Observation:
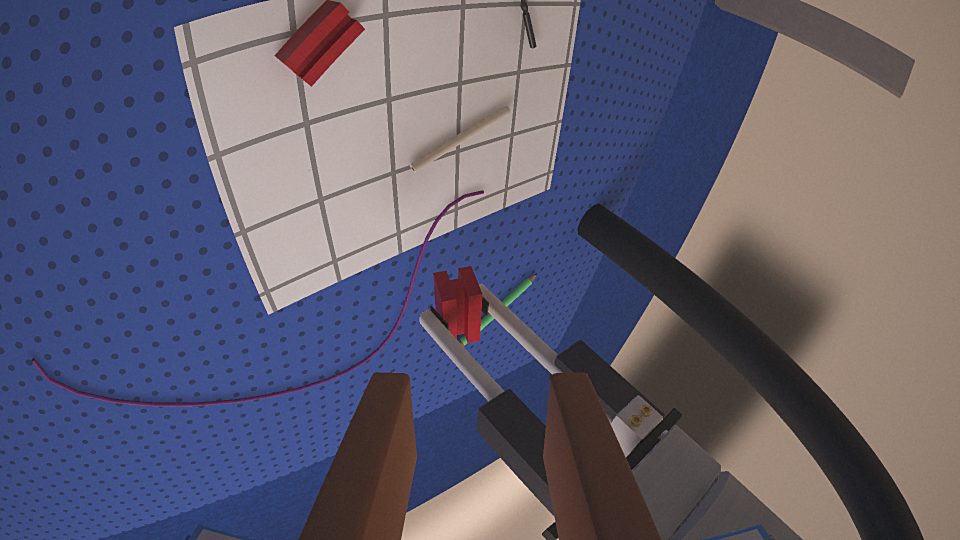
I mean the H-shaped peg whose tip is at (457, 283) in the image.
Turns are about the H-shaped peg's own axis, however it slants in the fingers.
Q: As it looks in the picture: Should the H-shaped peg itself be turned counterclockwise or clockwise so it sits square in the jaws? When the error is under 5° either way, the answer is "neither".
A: Counterclockwise
